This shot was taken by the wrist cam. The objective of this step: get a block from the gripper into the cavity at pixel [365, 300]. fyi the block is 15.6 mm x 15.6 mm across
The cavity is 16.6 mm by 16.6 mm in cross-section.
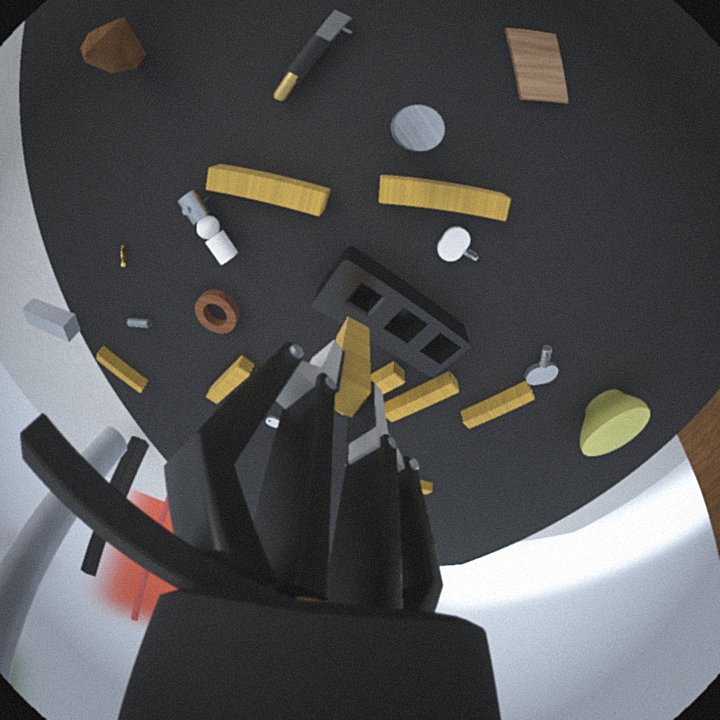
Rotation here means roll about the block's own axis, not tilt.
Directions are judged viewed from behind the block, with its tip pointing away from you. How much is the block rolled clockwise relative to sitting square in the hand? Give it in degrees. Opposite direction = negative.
-20

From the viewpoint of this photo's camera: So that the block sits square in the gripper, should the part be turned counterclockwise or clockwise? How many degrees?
20 degrees clockwise

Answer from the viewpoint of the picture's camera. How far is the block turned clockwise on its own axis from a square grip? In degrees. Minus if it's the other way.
-20

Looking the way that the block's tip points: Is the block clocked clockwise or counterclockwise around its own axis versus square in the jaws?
Counterclockwise
